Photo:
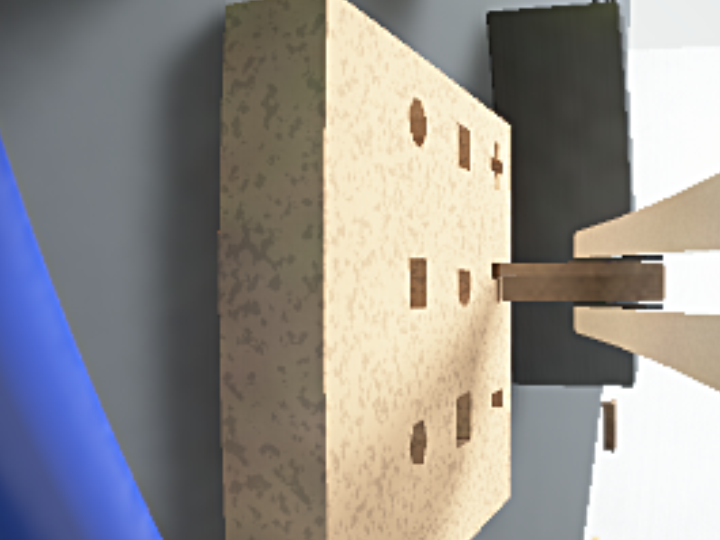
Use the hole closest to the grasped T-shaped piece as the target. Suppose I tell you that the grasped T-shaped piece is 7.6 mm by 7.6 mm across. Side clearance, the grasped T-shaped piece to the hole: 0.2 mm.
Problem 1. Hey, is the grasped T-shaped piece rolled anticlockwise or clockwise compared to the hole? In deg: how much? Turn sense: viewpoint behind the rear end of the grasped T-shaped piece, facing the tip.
Unclear from this view: somewhere between 23° clockwise and 11° anticlockwise. I'd look again from closer, or from another side.
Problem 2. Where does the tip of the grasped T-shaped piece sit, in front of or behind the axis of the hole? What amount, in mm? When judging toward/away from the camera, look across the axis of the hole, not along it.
Can't tell exactly from this view: somewhere between 5.0 mm in front and 5.0 mm behind. A closer look or another angle would help.
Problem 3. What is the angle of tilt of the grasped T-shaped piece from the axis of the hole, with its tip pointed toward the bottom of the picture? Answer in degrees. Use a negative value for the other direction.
0
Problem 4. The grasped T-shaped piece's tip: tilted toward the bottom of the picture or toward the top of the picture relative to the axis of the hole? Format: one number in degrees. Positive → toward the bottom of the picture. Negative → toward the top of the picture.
0
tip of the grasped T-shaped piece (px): (502, 282)
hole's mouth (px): (497, 283)
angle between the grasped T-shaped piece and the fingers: 49°
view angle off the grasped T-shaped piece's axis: 76°
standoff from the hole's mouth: 1.1 mm
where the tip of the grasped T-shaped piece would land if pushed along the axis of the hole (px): (497, 282)
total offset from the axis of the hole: 0.1 mm
